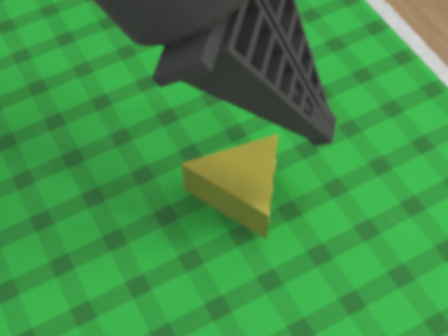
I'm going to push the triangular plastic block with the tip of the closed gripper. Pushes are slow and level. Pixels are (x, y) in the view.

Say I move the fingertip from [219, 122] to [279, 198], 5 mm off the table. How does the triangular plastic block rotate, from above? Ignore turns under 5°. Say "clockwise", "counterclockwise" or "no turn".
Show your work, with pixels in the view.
In the view, it goes mostly down.
The center of mass is at [242, 183]. Projected to the push's height, it's at [242, 191].
The push's line passes right of the center of mass.
Pushing down, right of the center of mass, turns it clockwise.
Answer: clockwise
